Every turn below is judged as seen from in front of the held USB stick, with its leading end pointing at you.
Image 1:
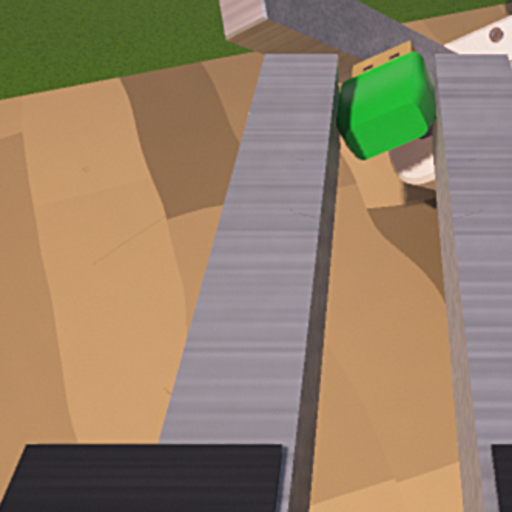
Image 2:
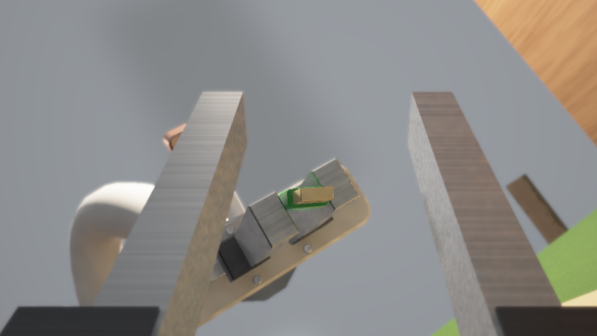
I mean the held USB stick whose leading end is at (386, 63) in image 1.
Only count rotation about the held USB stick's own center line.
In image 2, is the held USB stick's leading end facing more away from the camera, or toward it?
Toward
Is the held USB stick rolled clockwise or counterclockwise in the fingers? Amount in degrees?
25° clockwise
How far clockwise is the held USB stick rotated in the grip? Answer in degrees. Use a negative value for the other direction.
25
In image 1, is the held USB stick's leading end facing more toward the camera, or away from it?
Away
